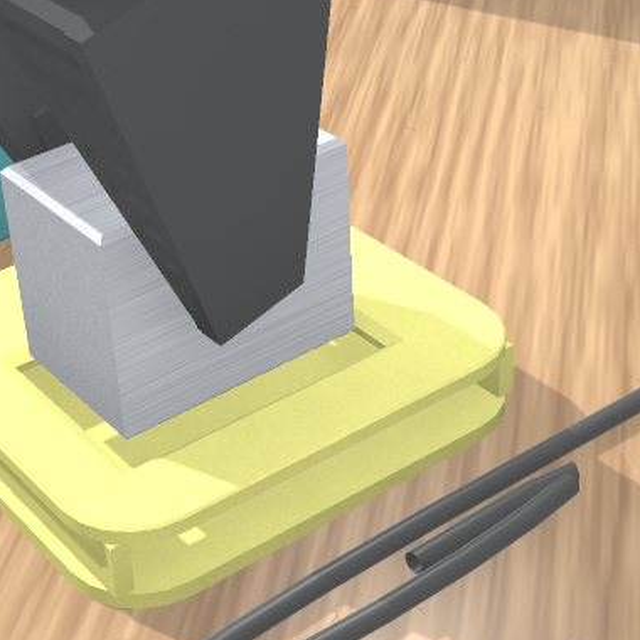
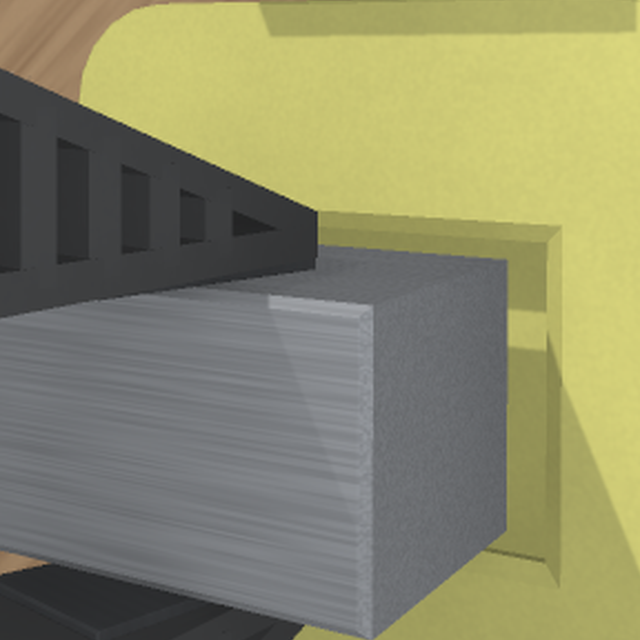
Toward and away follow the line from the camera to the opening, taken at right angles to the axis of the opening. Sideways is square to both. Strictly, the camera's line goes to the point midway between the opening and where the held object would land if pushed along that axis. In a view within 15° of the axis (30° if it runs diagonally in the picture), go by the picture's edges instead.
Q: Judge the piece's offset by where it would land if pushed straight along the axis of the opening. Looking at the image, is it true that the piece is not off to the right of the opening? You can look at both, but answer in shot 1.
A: Yes
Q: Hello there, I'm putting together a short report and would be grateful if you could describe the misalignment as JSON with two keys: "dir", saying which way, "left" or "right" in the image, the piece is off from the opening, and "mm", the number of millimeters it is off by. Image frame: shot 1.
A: {"dir": "left", "mm": 1.0}
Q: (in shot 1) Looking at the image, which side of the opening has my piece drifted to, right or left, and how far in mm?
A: Left, 1.0 mm
